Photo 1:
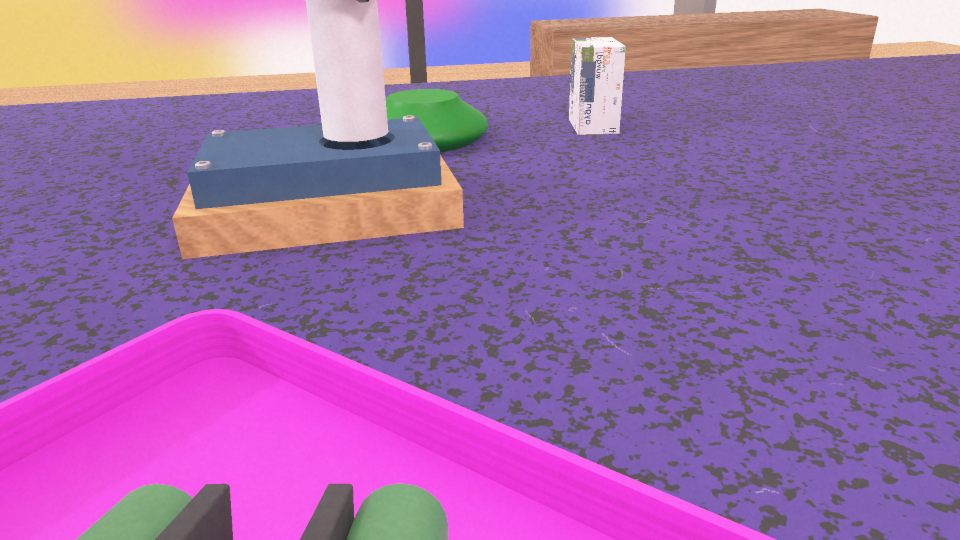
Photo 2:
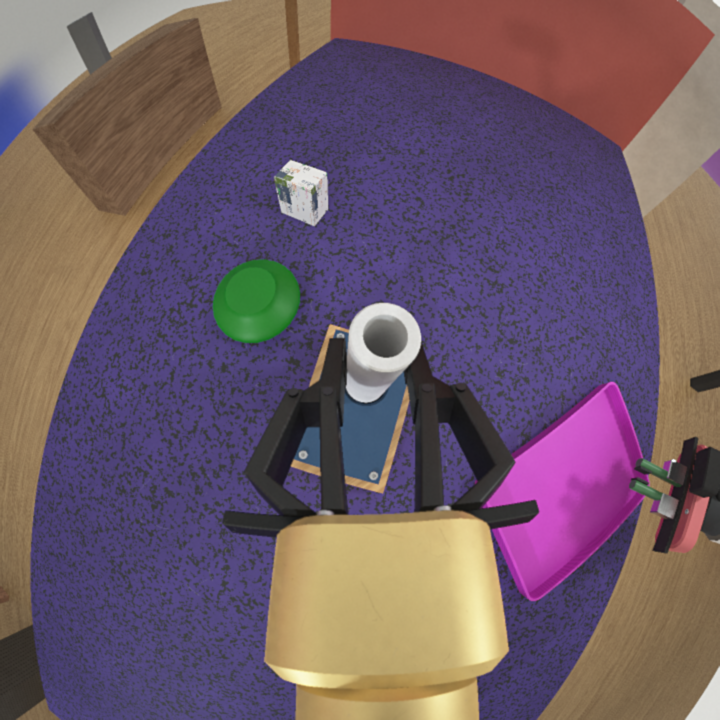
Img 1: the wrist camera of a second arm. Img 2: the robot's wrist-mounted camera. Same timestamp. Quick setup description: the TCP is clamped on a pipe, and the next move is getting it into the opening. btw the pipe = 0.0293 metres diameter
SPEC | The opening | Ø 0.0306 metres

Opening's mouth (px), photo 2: (366,382)
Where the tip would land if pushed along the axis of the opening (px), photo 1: (356,138)

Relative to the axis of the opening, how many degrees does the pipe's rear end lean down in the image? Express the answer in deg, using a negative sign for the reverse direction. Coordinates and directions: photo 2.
0
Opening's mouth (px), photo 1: (357,139)
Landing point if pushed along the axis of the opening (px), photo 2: (365,382)
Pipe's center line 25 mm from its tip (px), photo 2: (368,375)
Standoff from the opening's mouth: 0.27 cm

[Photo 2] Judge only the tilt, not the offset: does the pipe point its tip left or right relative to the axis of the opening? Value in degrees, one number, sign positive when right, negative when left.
0

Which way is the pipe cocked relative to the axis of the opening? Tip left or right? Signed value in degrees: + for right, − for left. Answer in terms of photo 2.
0
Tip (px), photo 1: (356,133)
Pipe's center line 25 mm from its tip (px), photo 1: (350,76)
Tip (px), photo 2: (365,382)

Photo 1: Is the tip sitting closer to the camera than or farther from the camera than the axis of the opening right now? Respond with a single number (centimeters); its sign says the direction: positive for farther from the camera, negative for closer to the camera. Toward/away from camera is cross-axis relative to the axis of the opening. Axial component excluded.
0.06
